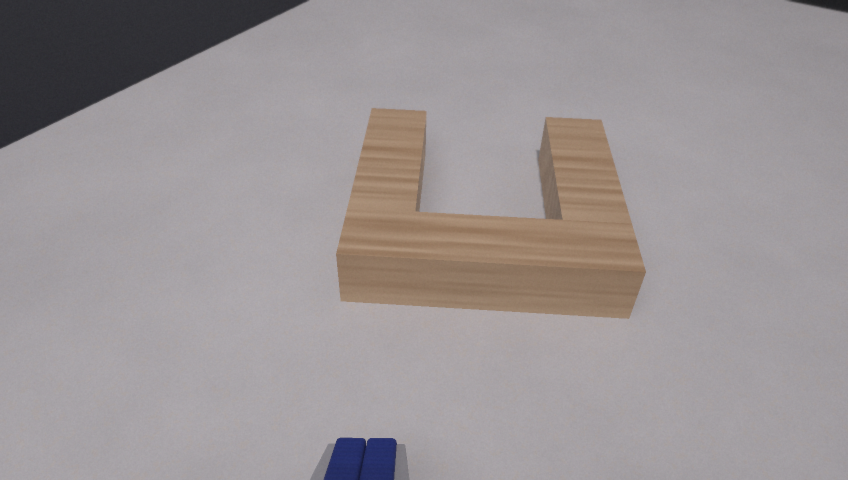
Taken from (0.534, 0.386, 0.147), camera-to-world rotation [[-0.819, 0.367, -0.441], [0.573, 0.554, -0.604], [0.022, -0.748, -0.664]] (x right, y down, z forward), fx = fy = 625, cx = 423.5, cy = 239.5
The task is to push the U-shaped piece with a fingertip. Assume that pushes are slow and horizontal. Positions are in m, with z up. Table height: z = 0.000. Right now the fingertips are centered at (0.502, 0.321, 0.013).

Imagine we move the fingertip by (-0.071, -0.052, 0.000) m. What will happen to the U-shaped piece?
It slides along with almost no turn.
